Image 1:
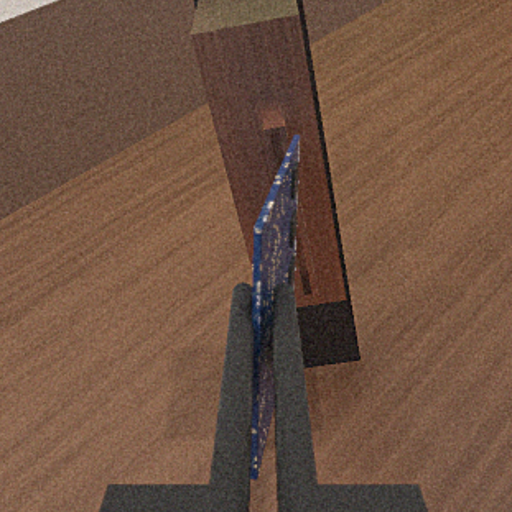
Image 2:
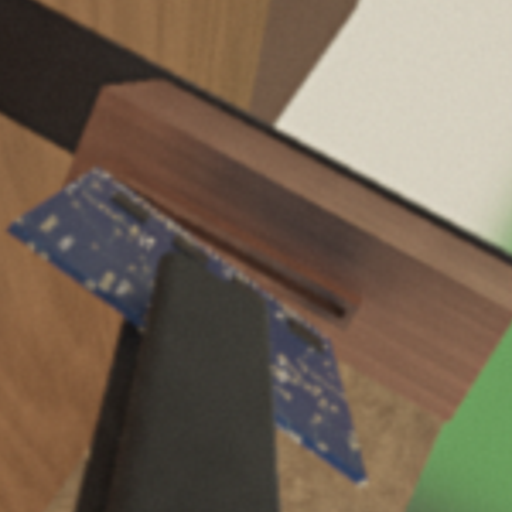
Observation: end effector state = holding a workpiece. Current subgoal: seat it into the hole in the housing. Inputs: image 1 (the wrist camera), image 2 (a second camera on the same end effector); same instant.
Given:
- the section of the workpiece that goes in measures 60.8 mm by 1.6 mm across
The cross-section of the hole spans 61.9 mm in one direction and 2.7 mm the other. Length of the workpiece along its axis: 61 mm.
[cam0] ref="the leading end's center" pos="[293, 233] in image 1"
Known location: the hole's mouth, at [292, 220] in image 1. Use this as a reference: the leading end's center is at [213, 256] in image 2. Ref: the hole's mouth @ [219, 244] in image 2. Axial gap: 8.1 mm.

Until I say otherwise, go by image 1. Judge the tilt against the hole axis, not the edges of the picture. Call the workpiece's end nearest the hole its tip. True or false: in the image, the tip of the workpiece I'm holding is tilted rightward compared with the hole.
True

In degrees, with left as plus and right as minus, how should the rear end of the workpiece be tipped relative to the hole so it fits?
-10°

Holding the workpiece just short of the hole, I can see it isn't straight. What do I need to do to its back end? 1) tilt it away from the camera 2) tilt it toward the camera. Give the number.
1

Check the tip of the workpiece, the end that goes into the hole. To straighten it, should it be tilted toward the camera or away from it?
Toward the camera

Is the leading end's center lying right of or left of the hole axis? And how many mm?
left, 0.1 mm

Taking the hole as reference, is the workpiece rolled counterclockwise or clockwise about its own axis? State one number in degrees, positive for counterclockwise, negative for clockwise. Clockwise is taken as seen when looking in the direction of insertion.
-11

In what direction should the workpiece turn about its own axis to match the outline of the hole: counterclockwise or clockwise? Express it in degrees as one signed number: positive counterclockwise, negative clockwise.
11
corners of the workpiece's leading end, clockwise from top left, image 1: [294, 137], [300, 138], [293, 319], [288, 318]
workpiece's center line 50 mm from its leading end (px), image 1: [265, 332]
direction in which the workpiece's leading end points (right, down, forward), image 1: [0.17, -0.33, 0.93]
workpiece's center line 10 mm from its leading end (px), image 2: [210, 268]
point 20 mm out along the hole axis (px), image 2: [188, 268]
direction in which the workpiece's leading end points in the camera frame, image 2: [0.02, -0.17, 0.99]
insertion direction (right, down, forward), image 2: [0.29, -0.19, 0.94]
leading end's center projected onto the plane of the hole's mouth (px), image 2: [224, 247]
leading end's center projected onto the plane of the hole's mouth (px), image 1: [292, 217]
